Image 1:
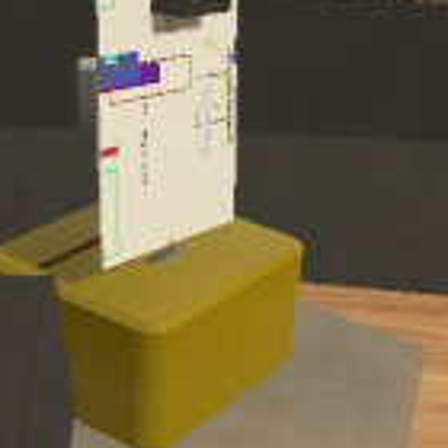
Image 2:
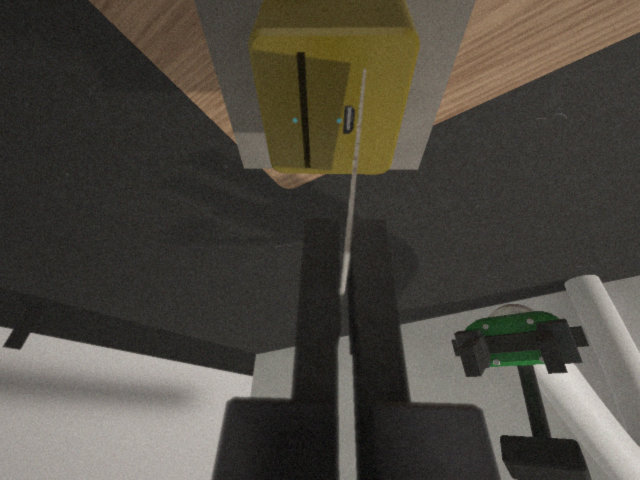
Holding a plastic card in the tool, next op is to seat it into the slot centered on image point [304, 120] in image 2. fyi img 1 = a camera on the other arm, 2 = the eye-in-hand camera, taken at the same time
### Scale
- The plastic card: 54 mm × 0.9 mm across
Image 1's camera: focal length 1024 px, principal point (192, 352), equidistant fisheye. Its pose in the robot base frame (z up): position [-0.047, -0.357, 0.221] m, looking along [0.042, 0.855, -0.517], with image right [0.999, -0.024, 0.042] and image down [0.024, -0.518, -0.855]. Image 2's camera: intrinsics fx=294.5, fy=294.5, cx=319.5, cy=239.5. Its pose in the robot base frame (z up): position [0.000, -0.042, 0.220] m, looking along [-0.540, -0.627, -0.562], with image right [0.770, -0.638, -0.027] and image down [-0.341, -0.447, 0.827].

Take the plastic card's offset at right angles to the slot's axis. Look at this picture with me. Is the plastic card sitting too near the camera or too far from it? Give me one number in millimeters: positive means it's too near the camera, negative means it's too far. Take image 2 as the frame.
-3.2 mm

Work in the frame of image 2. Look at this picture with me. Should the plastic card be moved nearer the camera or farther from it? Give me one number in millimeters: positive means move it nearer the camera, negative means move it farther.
+3.2 mm

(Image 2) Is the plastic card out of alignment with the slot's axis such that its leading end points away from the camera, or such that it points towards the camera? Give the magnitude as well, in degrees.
4.5 degrees away

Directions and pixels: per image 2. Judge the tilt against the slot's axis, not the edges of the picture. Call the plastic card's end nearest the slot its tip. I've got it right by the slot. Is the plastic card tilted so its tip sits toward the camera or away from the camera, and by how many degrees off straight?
Tip away from the camera, 4.5°

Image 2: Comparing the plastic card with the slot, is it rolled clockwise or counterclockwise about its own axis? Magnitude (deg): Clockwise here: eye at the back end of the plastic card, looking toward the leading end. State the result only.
0.5 degrees clockwise

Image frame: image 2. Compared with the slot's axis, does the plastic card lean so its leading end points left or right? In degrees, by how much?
6.1 degrees right

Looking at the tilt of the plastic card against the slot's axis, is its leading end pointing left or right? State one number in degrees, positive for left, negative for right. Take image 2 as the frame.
-6.1

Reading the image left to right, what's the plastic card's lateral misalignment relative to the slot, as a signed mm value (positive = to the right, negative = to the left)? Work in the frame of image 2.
+23.7 mm

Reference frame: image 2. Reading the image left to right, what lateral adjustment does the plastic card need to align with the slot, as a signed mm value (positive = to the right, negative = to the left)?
-23.7 mm
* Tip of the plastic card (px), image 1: (172, 243)
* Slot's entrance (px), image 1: (111, 234)
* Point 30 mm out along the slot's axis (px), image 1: (112, 132)
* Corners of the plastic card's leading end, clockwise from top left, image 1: (104, 268), (228, 221), (230, 221), (107, 268)
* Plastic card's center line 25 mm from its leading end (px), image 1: (172, 149)
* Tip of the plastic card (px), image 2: (357, 134)
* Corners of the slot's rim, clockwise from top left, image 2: (296, 52), (304, 52), (310, 167), (304, 167)
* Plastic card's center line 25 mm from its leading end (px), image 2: (354, 169)
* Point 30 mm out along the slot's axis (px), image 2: (300, 165)
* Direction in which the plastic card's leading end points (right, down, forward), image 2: [0.13, -0.77, 0.62]
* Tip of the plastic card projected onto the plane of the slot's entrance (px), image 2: (357, 126)
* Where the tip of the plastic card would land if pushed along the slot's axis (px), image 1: (171, 263)

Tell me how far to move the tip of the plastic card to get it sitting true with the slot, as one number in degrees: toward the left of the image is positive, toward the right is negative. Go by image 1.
1.9°

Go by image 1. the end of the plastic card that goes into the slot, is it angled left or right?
right
